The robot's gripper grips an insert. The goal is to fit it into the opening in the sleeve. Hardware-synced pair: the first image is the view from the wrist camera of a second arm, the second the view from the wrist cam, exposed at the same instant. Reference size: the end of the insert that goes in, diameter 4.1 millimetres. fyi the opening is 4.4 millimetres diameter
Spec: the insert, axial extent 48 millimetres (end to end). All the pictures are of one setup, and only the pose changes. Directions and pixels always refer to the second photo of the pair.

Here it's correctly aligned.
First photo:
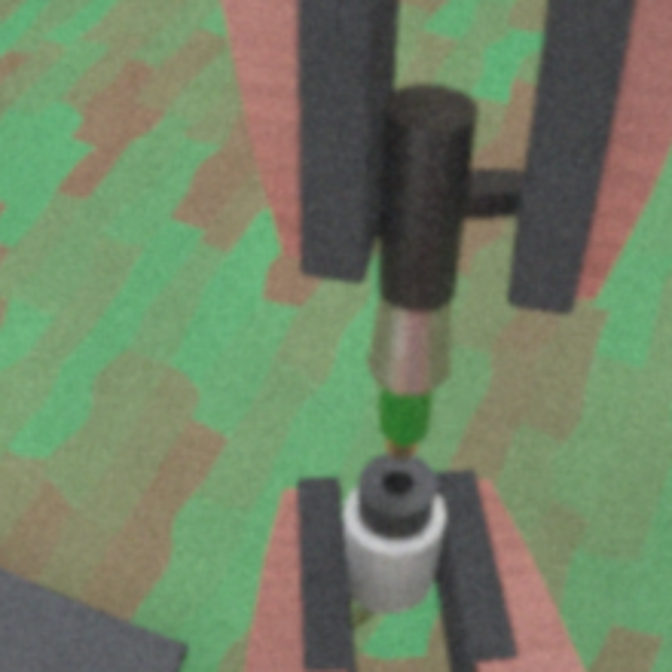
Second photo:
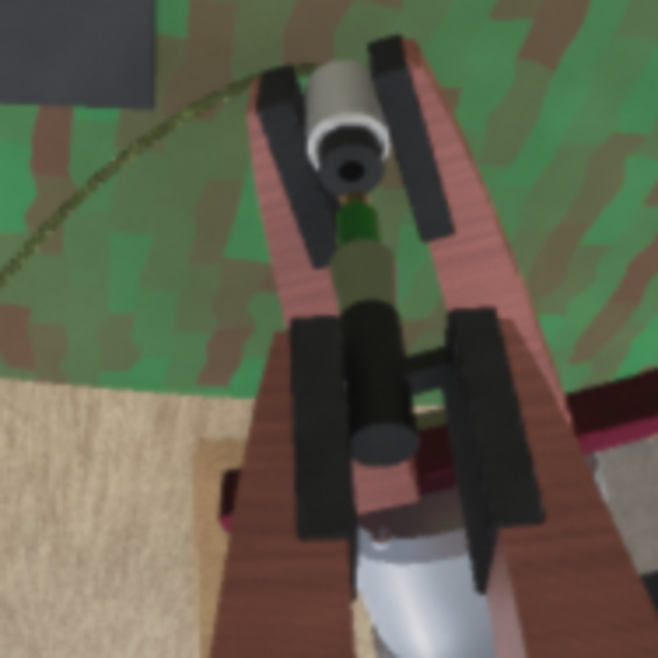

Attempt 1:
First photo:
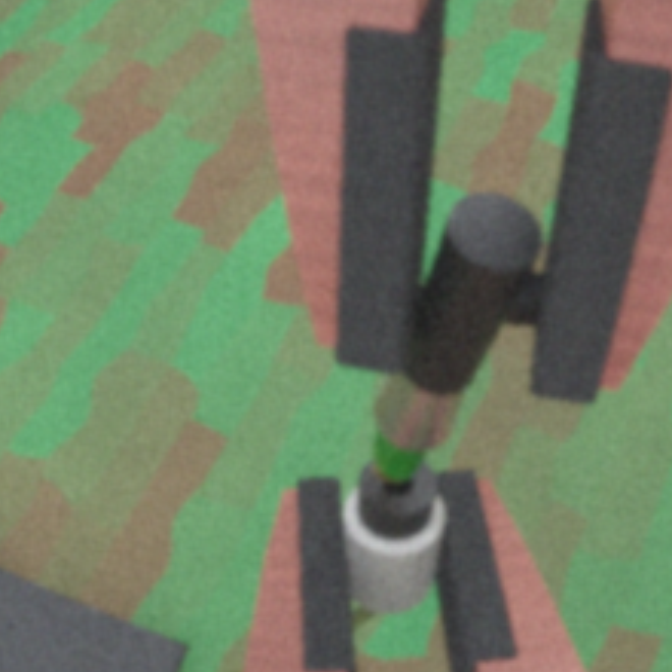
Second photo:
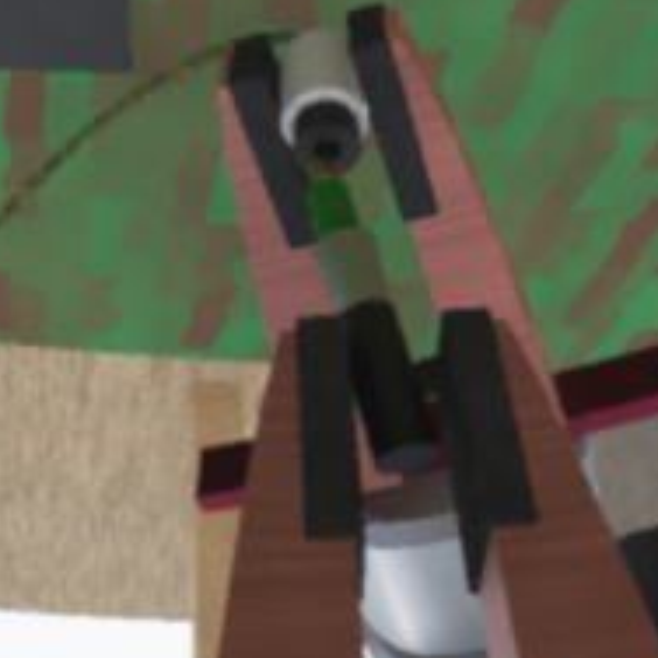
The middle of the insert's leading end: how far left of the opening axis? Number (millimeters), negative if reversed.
1.2
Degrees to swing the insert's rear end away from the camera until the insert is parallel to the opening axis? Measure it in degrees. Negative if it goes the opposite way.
-12
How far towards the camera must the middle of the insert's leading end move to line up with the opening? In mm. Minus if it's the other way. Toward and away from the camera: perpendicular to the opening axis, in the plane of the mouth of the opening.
0.3
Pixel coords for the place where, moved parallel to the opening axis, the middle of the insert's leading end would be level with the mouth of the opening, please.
[319, 153]
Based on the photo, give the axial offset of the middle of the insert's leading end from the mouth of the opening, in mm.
3.1 mm

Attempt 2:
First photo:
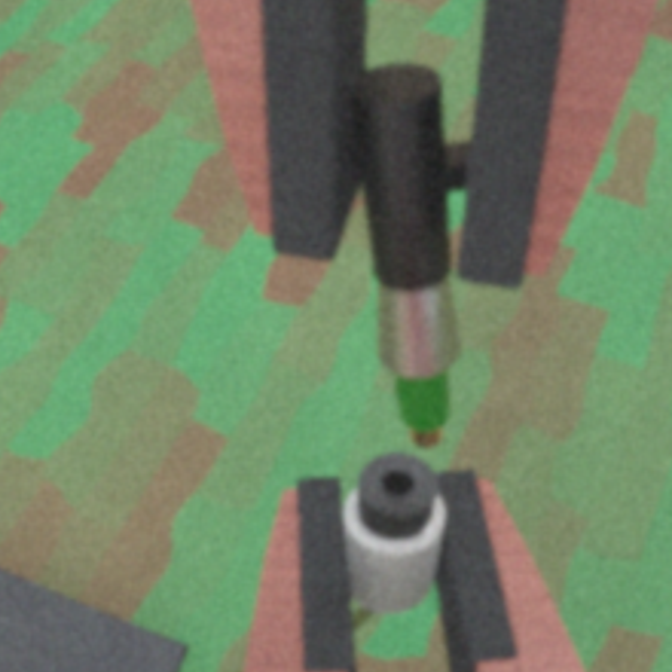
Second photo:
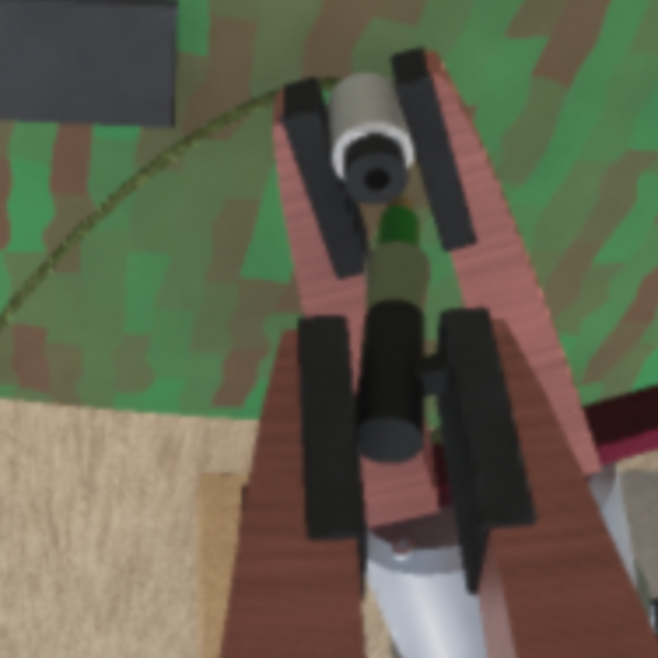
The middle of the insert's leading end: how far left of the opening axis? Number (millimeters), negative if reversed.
-3.0
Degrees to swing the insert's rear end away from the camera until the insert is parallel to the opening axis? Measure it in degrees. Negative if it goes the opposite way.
2
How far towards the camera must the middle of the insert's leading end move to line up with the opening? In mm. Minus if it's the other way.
-0.7
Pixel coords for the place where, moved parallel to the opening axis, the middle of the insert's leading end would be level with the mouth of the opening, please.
[394, 173]
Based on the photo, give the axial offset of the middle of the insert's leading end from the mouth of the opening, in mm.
8.8 mm
